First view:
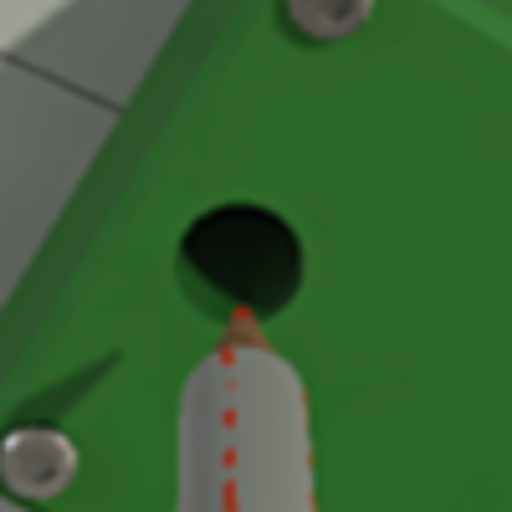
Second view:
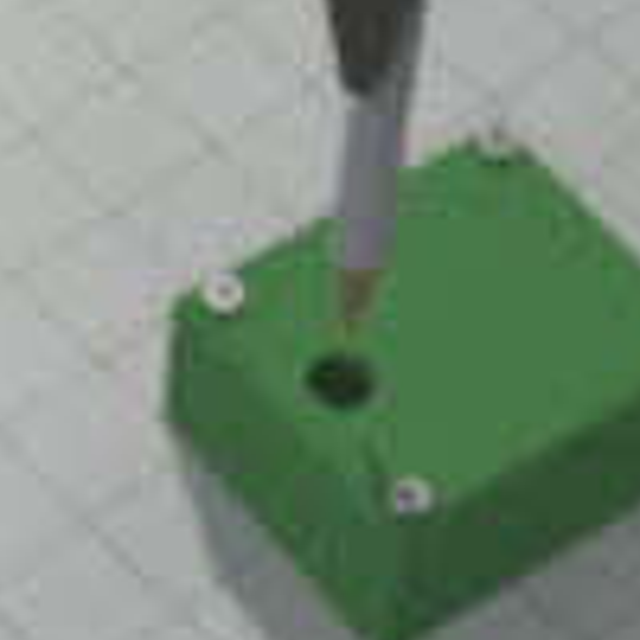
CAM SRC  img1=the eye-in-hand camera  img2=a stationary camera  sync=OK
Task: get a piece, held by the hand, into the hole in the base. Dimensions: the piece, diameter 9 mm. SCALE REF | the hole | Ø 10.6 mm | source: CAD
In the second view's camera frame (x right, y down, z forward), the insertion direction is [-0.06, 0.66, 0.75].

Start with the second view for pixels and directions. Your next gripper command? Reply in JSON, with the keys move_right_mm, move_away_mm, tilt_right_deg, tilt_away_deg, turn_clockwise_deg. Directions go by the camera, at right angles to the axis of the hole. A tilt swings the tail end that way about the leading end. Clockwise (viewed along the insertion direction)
{"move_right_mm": 0.0, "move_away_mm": 0.0, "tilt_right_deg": 0, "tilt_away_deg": 0, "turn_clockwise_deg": 0}
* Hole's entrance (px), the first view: (239, 264)
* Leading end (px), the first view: (240, 311)
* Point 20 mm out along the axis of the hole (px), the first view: (241, 348)
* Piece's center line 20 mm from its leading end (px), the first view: (243, 403)
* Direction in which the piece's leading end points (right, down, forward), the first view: [0.02, -0.41, 0.91]
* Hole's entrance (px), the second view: (341, 380)
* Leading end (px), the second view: (347, 334)
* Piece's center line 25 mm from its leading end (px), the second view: (362, 228)
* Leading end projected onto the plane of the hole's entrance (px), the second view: (341, 380)
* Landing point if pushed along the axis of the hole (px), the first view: (239, 264)
